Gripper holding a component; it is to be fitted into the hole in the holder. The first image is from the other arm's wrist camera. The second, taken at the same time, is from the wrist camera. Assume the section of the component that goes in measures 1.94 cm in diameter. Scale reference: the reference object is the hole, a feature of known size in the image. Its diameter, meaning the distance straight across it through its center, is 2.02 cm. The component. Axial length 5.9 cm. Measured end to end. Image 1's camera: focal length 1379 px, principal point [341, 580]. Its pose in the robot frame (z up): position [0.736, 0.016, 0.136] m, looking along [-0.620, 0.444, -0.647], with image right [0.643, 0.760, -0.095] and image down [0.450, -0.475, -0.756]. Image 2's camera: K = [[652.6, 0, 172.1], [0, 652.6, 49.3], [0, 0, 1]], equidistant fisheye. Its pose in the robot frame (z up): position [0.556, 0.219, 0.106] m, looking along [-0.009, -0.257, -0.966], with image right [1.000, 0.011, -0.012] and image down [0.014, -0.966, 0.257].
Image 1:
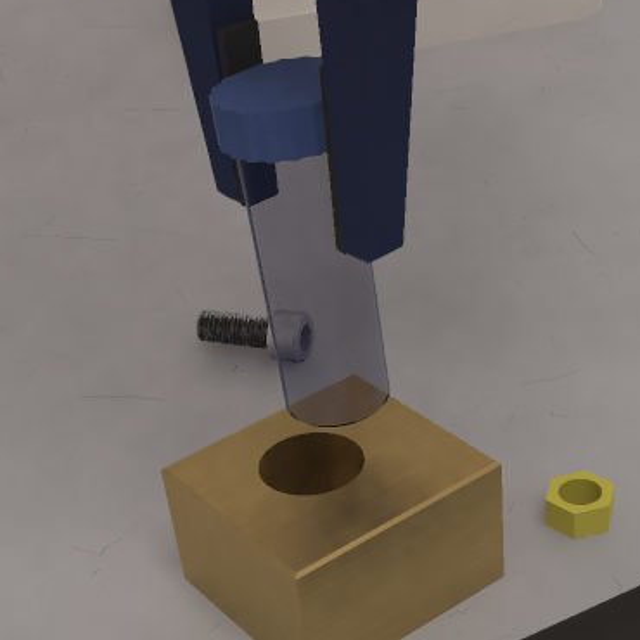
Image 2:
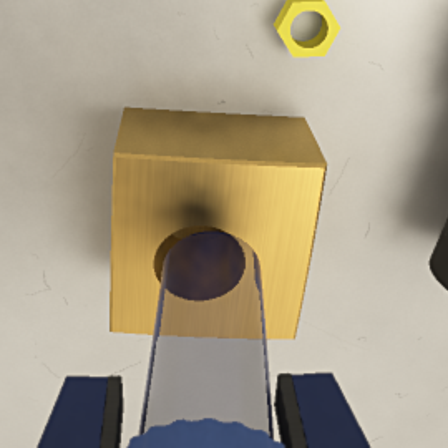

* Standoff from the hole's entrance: 11 mm
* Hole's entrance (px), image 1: [311, 463]
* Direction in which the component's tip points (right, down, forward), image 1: [0.14, 0.77, 0.62]
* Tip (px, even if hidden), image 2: [211, 269]

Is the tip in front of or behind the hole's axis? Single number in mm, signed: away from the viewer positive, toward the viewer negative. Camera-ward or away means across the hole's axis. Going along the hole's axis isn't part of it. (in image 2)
-6

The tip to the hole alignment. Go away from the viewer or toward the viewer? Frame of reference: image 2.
Away
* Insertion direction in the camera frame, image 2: [0.01, -0.26, 0.97]

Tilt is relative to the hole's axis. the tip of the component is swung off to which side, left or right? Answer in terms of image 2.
right
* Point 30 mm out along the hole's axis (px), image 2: [203, 354]
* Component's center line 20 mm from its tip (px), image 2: [209, 334]
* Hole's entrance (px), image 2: [199, 264]
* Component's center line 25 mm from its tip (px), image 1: [317, 278]
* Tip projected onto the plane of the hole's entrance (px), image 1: [344, 451]
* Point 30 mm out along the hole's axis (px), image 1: [292, 323]
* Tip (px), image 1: [338, 401]
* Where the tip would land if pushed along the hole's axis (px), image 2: [209, 239]

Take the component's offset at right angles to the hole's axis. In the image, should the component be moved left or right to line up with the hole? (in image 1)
Left

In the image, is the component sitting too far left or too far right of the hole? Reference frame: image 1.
Right
